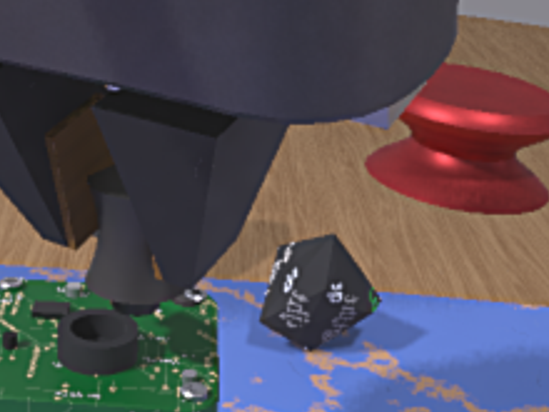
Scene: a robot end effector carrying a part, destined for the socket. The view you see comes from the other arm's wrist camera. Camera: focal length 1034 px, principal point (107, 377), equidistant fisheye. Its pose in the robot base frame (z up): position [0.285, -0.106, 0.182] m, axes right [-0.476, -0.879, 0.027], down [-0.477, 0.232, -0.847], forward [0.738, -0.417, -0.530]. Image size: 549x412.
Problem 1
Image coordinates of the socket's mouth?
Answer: (98, 327)
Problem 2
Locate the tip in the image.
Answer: (135, 305)
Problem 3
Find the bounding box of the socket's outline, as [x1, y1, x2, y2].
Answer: [69, 314, 126, 341]
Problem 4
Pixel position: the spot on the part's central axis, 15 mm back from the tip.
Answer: (138, 240)
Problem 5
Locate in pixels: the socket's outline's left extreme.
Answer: (69, 326)
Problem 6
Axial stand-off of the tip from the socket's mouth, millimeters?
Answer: 6.4 mm
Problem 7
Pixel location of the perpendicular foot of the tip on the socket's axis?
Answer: (98, 301)
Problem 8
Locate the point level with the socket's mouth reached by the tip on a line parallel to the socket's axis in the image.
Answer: (134, 331)
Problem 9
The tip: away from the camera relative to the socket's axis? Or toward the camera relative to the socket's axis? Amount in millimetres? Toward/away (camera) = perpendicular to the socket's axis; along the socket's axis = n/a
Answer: Toward, 1.1 mm
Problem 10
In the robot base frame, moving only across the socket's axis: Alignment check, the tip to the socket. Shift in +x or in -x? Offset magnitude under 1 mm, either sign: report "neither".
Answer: +x
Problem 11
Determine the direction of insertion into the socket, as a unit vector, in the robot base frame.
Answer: [0.00, 0.00, -1.00]
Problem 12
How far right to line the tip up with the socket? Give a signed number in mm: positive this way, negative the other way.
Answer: -7.8
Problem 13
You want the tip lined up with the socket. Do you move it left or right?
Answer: Left
